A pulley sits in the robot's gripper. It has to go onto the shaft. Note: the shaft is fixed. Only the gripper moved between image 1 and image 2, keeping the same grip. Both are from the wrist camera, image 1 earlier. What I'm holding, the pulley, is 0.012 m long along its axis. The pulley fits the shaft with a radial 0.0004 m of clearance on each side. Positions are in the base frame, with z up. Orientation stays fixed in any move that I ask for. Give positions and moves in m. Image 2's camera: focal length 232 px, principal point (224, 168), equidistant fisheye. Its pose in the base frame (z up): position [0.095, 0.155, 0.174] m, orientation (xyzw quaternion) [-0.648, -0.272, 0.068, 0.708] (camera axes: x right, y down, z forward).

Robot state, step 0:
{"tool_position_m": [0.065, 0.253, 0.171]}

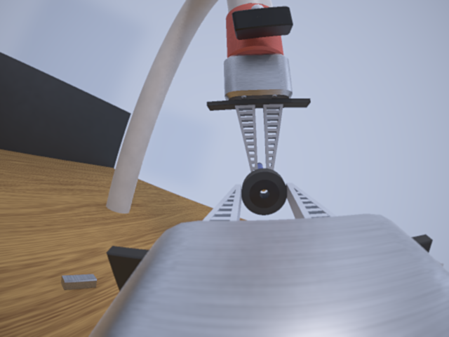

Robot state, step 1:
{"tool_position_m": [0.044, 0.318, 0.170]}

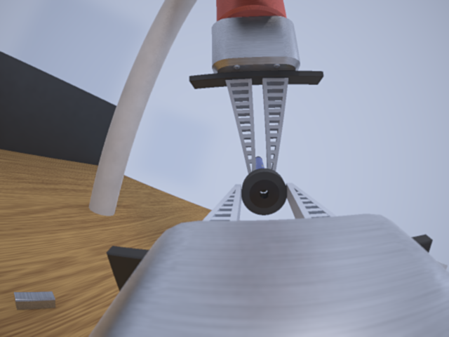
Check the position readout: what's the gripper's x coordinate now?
0.044 m
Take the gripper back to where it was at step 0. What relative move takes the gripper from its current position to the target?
[0.021, -0.065, 0.001]
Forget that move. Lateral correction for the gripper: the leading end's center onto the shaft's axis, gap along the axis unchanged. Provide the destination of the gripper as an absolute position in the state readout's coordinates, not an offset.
[0.044, 0.318, 0.170]
